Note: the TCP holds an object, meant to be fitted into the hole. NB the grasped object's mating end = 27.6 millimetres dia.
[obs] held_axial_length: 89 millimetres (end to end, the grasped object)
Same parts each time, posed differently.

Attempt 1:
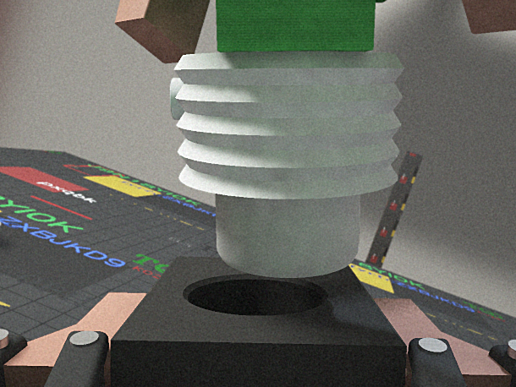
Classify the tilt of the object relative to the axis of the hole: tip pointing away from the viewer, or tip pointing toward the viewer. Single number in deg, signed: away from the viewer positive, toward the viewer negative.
8
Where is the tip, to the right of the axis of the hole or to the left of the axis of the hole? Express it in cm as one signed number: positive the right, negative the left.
0.62
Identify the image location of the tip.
(287, 252)
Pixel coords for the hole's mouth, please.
(255, 291)
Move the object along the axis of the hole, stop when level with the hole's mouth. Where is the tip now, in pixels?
(285, 298)
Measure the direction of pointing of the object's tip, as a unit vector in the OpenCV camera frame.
[0.01, 0.97, 0.24]

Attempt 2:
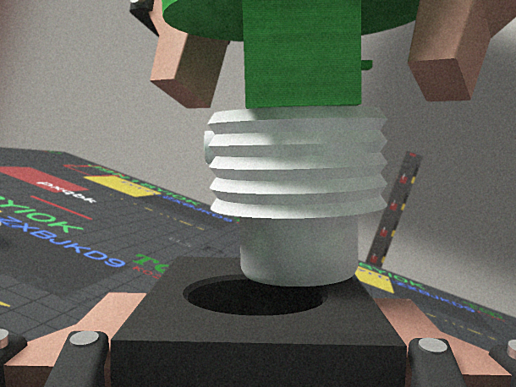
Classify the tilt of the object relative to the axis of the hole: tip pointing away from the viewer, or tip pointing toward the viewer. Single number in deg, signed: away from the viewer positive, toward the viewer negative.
1
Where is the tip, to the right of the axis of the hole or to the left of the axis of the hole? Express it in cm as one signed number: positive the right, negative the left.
0.95
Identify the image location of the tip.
(299, 270)
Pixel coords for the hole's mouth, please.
(255, 291)
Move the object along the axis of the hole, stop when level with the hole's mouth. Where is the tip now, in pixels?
(299, 274)
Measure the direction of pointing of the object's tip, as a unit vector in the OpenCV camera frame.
[0.03, 0.99, 0.12]

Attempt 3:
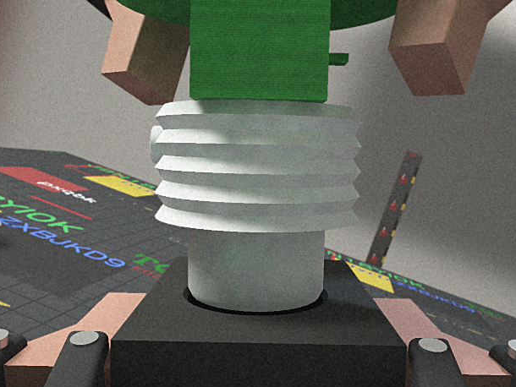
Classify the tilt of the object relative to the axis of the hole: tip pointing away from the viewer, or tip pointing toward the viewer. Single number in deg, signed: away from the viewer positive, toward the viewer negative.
0
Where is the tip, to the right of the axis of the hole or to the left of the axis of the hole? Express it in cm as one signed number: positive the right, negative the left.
0.00
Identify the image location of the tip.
(255, 291)
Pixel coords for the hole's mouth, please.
(255, 291)
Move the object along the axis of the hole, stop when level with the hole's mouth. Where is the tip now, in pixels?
(255, 291)
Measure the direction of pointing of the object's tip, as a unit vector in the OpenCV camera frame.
[-0.02, 0.99, 0.10]
